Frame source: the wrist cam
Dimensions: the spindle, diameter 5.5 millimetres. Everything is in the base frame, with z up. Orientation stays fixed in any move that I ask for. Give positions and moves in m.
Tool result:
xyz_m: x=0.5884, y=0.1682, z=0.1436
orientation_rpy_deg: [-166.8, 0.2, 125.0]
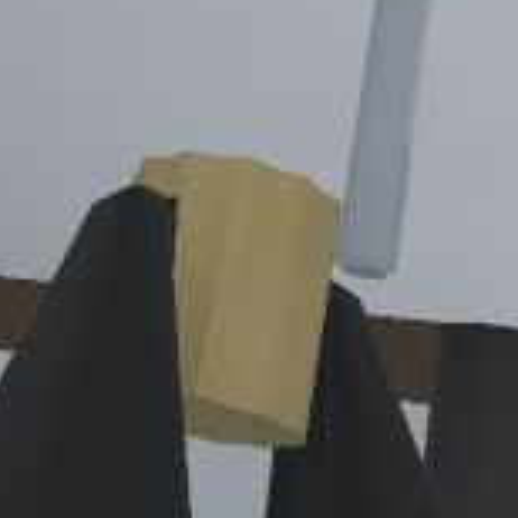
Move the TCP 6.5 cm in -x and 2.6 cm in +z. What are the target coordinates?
x=0.5234, y=0.1682, z=0.1696
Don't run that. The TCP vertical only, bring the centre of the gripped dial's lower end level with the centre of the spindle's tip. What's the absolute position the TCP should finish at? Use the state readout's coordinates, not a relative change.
x=0.5884, y=0.1682, z=0.1434
